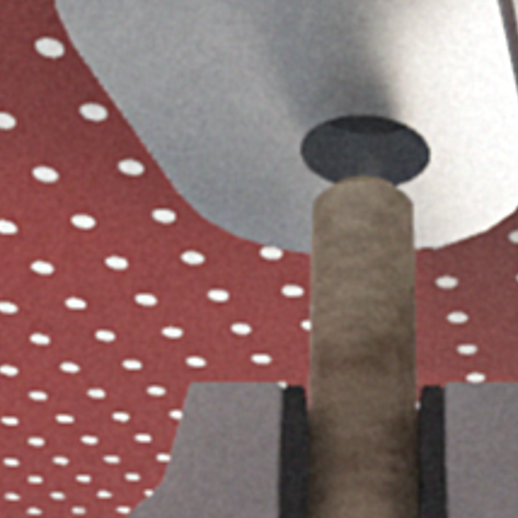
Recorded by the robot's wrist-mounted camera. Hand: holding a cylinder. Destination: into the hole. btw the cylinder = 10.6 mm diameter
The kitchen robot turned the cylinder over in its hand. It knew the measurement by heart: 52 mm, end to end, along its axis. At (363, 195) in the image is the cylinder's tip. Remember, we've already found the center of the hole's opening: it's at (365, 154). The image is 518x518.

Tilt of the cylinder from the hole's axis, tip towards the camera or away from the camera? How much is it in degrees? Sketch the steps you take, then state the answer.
Tip at (363, 195)
30 mm back along its center line: (363, 466)
If it were straight, that would be at (348, 466)
The difference has a component of 0.0 px towards the camera
At about 3.45 px/mm, that's 0.0 / 3.45 = 0.0 mm
Its back end leans asin(0.0 / 30) = 0° that way
So: 0°
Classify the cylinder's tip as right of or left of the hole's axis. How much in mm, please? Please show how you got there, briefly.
Tip at (363, 195), hole at (365, 154)
Gap along the axis ≈ 4.4 mm
Pushed straight in, it lands at (364, 159)
Its miss has a component of 0.4 px left
Scale that way ≈ 9.49 px/mm
Offset = 0.4 / 9.49 = 0.0 mm
So: 0.0 mm
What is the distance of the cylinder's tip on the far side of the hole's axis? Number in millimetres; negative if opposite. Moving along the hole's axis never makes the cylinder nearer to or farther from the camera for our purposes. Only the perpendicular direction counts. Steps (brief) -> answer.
Tip at (363, 195), hole at (365, 154)
Gap along the axis ≈ 4.4 mm
Pushed straight in, it lands at (364, 159)
Its miss has a component of 5.0 px away from the camera
Scale that way ≈ 5.38 px/mm
Offset = 5.0 / 5.38 = 0.9 mm
So: 0.9
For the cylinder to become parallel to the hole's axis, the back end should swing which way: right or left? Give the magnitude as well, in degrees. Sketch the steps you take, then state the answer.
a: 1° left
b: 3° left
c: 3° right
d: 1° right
Tip at (363, 195)
30 mm back along its center line: (363, 466)
If it were straight, that would be at (348, 466)
The difference has a component of 14.2 px right
At about 10.46 px/mm, that's 14.2 / 10.46 = 1.4 mm
Its back end leans asin(1.4 / 30) = 3° that way, so its tip points left
So: b
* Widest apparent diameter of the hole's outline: 131 px
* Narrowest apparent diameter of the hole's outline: 74 px
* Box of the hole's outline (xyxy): [300, 114, 431, 189]
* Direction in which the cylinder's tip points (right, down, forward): [0.00, -0.93, 0.36]
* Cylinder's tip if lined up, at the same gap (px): (363, 190)
